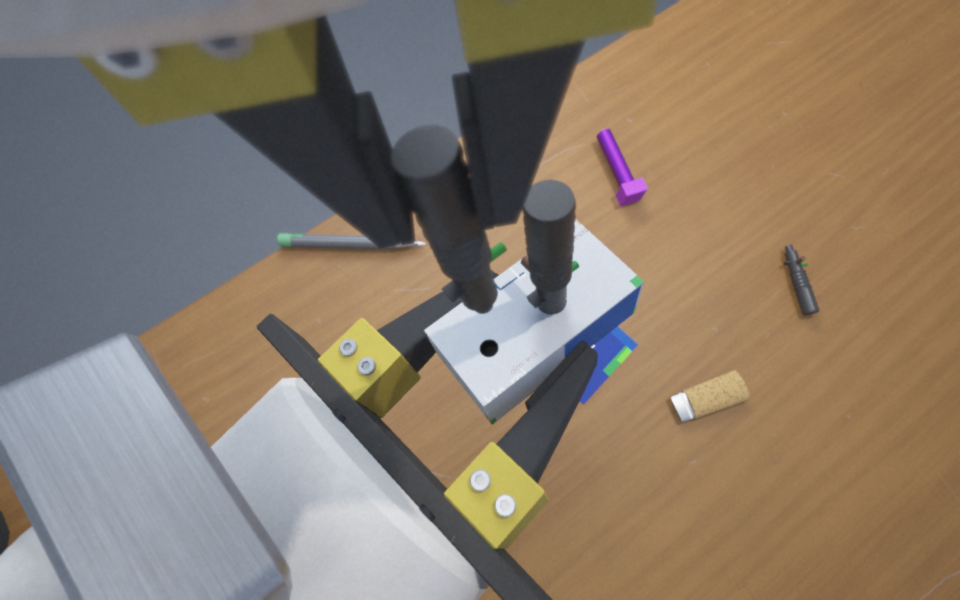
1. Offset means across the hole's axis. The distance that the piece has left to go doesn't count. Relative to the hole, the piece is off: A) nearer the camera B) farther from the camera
B
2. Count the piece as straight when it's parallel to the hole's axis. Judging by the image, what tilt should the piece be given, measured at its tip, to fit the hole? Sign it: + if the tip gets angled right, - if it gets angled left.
-2°
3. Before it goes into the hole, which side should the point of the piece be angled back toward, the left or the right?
It should be angled back toward the left.
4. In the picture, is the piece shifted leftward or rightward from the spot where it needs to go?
It's shifted rightward.
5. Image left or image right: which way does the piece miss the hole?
Image right
